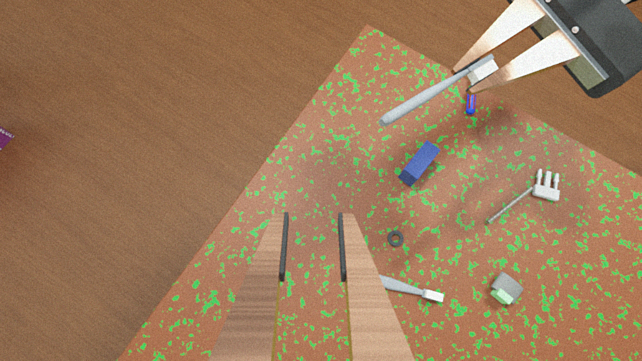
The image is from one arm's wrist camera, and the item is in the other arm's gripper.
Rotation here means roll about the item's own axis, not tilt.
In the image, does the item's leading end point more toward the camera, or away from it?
Toward

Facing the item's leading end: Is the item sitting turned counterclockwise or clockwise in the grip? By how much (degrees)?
Clockwise, 9 deg
